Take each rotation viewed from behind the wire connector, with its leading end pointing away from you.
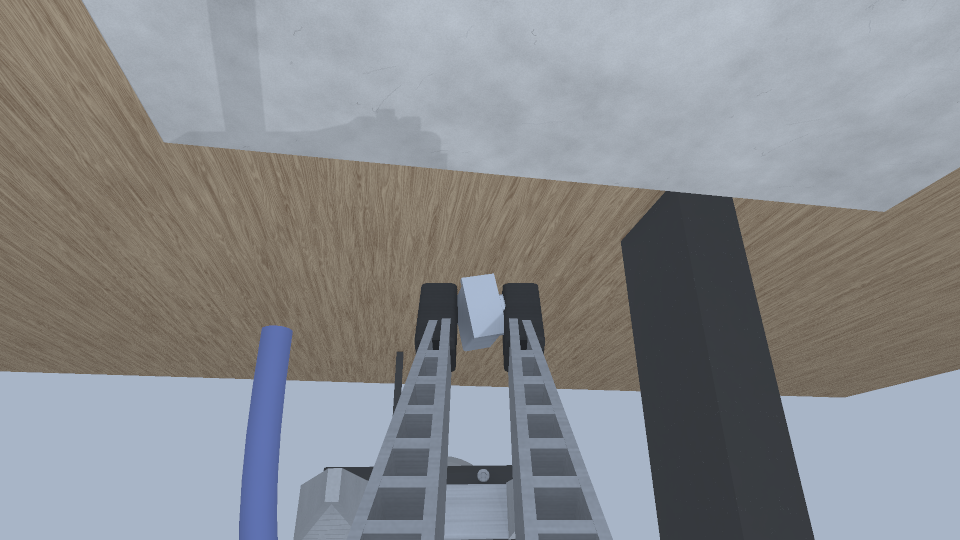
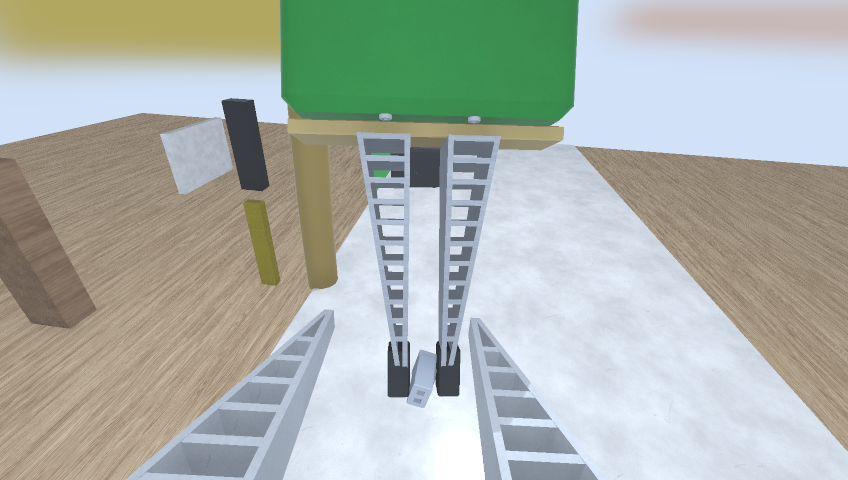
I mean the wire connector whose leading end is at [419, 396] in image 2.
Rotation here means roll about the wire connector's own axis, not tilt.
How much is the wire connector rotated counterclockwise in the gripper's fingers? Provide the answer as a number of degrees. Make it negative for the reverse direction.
12
